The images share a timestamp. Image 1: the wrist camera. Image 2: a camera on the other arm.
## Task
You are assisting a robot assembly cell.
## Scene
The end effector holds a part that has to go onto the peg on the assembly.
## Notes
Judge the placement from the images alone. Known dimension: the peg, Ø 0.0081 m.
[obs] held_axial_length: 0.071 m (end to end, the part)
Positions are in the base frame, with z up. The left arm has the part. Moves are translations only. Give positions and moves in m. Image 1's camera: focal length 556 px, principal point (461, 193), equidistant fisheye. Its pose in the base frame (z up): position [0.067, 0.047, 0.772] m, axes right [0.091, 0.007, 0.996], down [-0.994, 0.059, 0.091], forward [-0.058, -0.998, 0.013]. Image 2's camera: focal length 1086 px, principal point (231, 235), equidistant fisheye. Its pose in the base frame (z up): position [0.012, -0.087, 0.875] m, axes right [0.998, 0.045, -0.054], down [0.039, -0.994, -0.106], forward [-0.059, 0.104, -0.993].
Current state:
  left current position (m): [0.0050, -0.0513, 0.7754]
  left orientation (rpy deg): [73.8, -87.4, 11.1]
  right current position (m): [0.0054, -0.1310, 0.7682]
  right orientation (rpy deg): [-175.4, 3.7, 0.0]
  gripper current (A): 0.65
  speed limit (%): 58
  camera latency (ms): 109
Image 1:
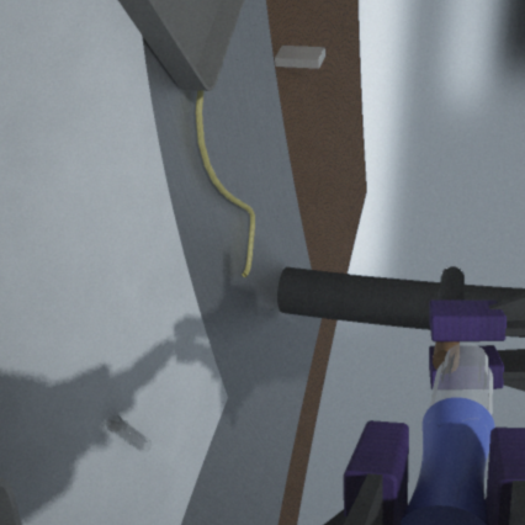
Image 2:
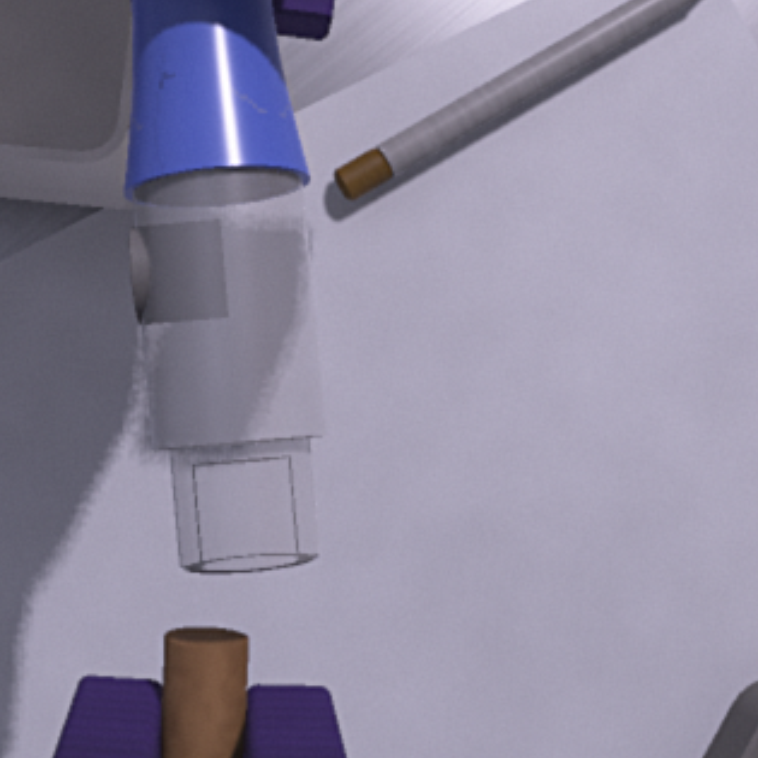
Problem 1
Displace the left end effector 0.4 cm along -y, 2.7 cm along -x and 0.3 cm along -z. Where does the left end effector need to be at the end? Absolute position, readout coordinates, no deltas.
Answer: [-0.0220, -0.0553, 0.7724]
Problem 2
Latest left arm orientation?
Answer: [73.8, -87.4, 11.1]
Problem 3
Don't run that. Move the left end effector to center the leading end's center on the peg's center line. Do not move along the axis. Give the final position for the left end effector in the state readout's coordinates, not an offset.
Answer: [0.0011, -0.0514, 0.7695]
